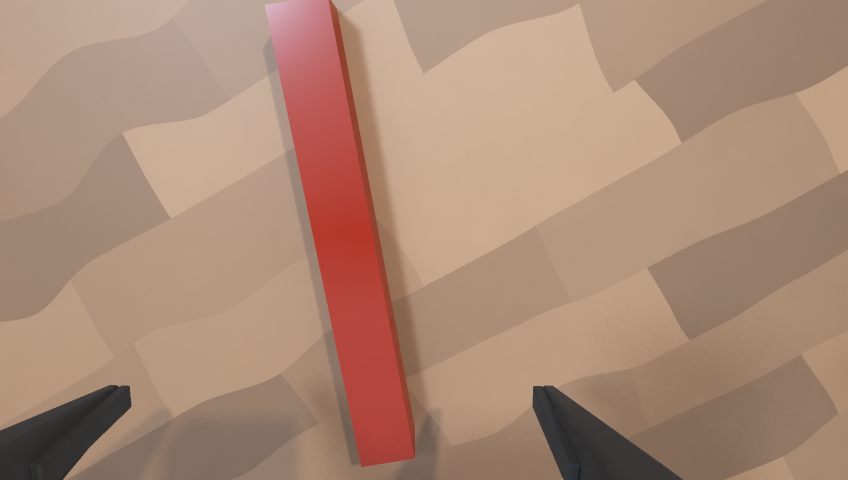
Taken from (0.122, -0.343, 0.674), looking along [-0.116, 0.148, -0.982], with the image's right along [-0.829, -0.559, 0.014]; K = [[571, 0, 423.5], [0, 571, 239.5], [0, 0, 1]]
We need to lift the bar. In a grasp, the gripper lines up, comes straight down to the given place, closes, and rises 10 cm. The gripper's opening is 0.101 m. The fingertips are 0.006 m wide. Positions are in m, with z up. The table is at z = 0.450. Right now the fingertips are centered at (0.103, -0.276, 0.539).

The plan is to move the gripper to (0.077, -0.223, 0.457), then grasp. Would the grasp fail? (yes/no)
no

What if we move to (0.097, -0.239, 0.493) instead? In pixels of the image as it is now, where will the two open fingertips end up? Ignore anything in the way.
(159, 427) and (454, 427)
